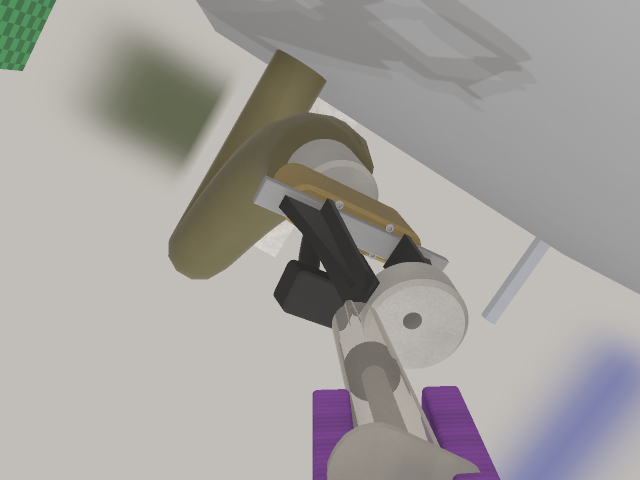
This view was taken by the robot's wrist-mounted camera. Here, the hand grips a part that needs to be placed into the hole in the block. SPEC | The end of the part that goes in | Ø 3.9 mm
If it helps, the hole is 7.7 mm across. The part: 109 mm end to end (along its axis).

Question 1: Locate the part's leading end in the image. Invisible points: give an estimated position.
(349, 304)

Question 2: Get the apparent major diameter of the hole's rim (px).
20 px

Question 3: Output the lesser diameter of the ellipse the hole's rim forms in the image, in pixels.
16 px

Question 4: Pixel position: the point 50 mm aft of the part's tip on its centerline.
(371, 370)

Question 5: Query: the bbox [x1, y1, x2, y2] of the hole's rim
[402, 312, 422, 329]

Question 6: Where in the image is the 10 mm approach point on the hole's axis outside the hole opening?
(418, 335)

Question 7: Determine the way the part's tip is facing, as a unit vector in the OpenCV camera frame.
[-0.06, -0.22, 0.97]

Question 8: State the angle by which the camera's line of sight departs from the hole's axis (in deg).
34 deg

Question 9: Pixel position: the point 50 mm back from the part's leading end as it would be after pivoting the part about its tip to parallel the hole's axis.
(371, 399)

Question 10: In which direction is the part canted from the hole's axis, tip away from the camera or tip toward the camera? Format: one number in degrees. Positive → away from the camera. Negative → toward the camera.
9

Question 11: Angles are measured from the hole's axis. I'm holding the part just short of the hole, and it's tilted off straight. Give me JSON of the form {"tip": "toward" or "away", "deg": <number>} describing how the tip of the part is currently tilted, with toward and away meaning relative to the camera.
{"tip": "away", "deg": 9}

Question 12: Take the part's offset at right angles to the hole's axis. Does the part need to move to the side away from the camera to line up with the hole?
Yes

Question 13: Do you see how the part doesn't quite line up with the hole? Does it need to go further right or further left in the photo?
It needs to go further right.

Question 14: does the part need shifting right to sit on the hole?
yes

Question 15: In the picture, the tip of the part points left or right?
left

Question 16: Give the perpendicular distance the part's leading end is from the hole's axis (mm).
32 mm

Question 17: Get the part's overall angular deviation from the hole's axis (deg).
10 deg
